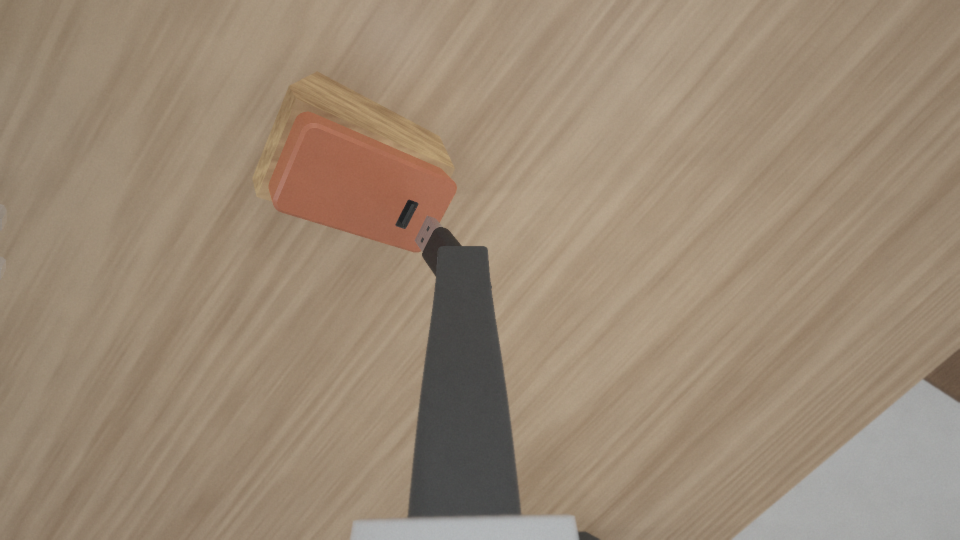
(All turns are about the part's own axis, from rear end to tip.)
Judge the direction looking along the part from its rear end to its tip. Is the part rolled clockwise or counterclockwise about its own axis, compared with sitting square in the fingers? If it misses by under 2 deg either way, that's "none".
Clockwise

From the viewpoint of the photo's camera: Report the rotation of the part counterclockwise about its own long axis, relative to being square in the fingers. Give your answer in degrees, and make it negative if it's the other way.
-30
